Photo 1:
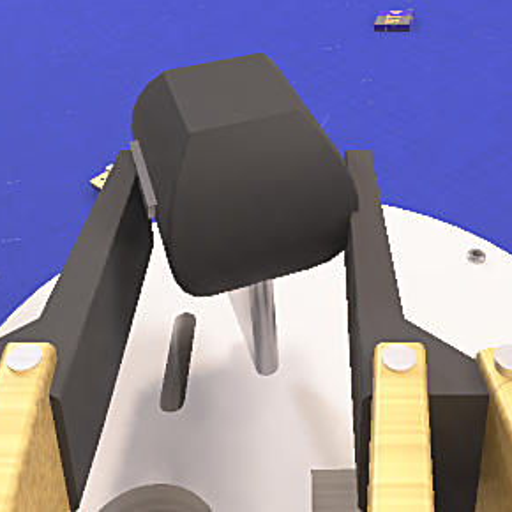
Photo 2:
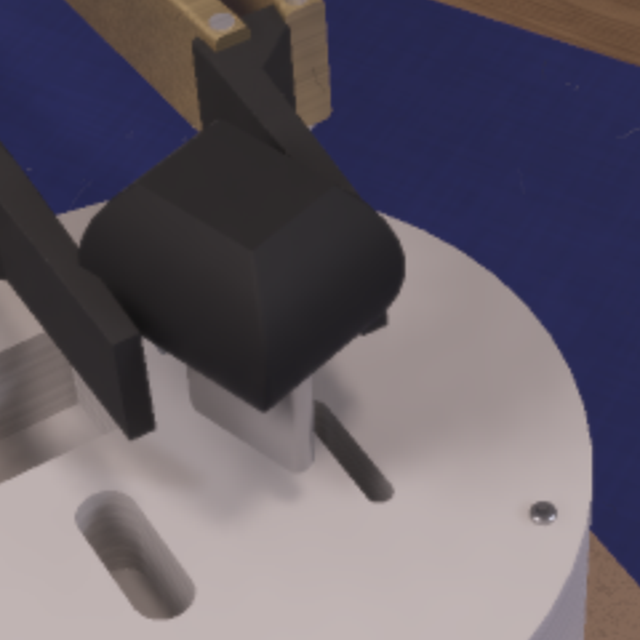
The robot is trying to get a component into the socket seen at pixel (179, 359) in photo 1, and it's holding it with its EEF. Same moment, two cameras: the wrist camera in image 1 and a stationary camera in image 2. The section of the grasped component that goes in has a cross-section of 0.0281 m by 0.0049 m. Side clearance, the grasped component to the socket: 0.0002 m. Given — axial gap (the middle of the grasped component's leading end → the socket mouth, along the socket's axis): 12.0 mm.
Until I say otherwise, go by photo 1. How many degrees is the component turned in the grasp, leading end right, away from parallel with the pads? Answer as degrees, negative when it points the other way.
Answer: 2
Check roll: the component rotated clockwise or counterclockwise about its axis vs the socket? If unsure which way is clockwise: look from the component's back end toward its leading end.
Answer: Counterclockwise
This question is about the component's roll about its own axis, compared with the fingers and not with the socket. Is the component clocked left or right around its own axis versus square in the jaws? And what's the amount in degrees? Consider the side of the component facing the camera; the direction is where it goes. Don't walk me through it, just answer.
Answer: Right, 20 deg
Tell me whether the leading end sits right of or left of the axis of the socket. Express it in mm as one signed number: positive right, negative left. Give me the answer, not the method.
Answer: 16
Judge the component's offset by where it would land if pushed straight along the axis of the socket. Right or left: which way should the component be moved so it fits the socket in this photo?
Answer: left
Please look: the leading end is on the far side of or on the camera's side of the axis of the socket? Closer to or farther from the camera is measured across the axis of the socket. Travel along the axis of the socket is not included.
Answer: Camera's side
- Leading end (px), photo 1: (252, 328)
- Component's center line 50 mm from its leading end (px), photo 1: (232, 127)
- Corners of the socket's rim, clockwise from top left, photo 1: (175, 313), (197, 313), (183, 411), (157, 411)
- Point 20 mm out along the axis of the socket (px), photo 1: (172, 289)
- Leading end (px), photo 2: (251, 433)
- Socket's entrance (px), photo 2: (346, 450)
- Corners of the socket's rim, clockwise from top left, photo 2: (295, 409), (319, 397), (399, 494), (373, 506)
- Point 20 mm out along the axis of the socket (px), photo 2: (341, 375)
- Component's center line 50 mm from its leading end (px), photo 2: (238, 221)
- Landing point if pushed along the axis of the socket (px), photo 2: (256, 477)
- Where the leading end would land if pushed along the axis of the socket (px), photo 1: (253, 370)
